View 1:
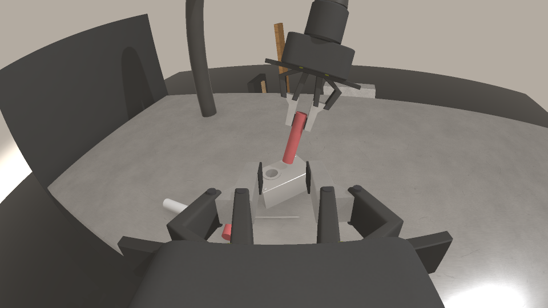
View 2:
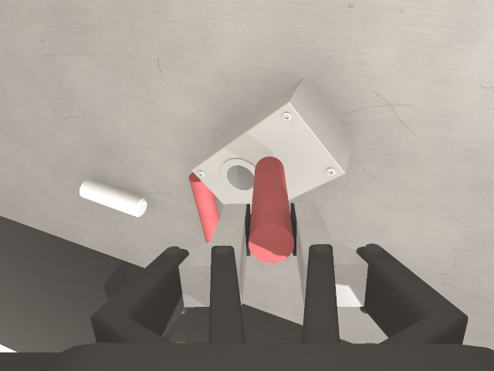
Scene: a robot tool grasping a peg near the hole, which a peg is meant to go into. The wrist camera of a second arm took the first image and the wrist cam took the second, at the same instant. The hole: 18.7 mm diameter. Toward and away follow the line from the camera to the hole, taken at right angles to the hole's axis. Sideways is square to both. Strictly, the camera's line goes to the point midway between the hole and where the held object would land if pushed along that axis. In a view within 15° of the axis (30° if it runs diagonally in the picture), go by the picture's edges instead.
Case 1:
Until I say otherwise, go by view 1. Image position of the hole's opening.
(271, 173)
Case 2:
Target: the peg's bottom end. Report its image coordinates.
(287, 161)
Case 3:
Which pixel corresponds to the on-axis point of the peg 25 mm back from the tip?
(292, 146)
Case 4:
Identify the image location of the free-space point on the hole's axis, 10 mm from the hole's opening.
(270, 167)
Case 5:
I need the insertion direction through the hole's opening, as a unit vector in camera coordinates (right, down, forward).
[0.12, 0.82, 0.56]
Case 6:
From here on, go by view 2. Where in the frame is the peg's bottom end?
(269, 170)
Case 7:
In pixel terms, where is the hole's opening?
(240, 178)
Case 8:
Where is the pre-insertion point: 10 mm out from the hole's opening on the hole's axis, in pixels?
(234, 187)
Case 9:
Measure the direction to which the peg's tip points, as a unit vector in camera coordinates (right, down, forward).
[0.05, -0.38, 0.92]
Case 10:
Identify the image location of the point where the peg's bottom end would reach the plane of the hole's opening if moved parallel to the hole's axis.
(274, 160)
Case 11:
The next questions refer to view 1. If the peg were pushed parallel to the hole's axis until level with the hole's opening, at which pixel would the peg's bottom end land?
(287, 166)
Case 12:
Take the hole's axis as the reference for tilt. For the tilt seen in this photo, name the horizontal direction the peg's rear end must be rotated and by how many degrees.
Left, 20.8°
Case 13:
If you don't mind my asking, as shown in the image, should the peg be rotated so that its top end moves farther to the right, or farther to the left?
Its top end should move 20.8° farther to the left.
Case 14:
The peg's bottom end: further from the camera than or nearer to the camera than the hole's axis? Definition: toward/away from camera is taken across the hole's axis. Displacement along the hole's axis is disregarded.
further
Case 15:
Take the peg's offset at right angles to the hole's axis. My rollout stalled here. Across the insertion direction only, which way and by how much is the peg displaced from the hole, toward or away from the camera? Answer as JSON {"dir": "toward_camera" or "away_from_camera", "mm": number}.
{"dir": "away_from_camera", "mm": 10.3}
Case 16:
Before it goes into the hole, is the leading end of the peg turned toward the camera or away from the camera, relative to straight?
toward
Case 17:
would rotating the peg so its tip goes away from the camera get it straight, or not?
yes
